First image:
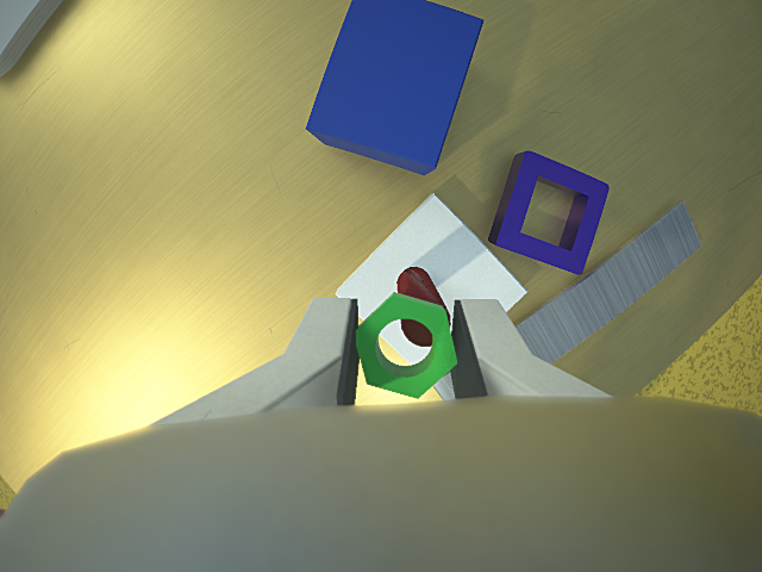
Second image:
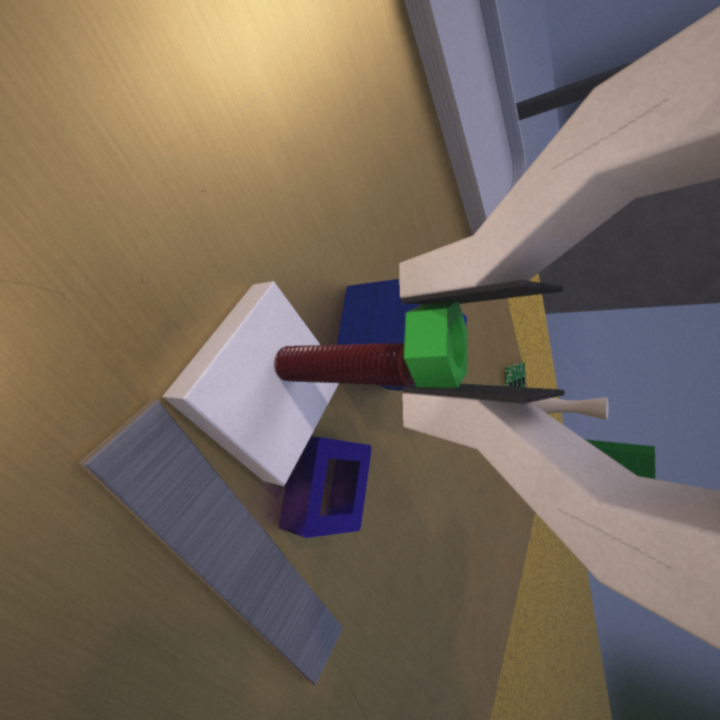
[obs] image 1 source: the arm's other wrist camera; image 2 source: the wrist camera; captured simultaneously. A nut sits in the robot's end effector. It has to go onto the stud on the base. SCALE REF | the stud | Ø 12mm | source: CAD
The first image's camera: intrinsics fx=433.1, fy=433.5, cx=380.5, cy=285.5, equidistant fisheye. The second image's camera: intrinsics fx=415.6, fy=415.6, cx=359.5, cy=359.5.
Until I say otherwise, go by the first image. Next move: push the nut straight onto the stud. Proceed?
No. Swing the nut's rear end 9 deg to the far side, pivoting on its leading end. Shift the nut 5.4 mm right and 1.4 mm to the near side. Then push it straight on.
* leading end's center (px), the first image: [405, 339]
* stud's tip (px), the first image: [426, 324]
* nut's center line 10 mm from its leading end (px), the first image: [405, 348]
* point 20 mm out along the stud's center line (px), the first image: [435, 354]
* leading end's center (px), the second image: [418, 345]
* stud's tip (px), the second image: [412, 364]
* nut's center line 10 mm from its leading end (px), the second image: [457, 343]
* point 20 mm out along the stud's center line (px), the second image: [486, 364]
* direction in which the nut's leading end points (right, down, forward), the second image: [-0.88, 0.05, 0.47]
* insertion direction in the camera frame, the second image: [-0.81, 0.00, 0.59]
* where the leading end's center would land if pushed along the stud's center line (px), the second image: [406, 345]
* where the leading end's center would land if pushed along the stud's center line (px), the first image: [405, 334]
